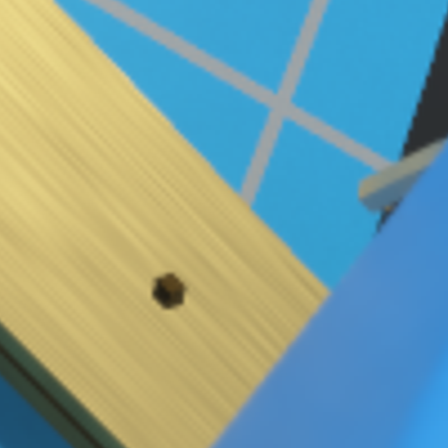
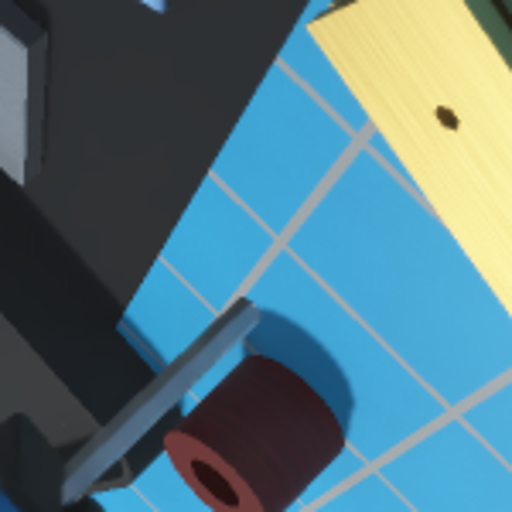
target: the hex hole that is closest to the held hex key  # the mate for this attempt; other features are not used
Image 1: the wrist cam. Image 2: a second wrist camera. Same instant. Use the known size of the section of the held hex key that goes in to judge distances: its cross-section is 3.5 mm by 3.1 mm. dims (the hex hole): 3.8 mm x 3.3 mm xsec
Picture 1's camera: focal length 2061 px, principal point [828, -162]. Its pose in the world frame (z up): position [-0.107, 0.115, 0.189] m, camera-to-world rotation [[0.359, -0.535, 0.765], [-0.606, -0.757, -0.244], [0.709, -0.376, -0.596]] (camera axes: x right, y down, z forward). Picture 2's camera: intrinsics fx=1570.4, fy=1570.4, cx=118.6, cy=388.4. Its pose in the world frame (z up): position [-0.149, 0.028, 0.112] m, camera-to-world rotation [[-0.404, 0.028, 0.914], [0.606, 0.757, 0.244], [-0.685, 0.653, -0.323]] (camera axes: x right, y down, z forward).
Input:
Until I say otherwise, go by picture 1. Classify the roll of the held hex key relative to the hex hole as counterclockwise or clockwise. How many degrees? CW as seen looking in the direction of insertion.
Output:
Hard to tell from this view: probably between 23 degrees clockwise and 9 degrees counterclockwise. I'd look again from closer, or from another side.

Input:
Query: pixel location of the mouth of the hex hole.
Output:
[169, 291]

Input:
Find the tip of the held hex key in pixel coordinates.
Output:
[372, 195]

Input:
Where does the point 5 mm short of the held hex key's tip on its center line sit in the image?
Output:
[406, 179]

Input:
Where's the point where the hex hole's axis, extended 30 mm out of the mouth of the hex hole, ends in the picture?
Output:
[344, 208]

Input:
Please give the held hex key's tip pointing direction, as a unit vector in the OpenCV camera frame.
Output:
[-0.71, 0.38, 0.59]

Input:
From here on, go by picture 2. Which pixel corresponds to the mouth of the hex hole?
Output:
[447, 118]

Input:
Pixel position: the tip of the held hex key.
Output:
[251, 307]

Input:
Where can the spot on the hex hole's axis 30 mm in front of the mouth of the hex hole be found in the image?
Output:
[277, 282]

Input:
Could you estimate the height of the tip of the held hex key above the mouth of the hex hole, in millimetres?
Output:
34.2 mm

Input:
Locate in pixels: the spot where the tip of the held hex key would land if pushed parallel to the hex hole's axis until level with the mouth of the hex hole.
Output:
[447, 118]

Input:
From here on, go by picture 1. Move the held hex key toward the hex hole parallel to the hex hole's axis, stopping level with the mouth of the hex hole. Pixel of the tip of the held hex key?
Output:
[169, 291]
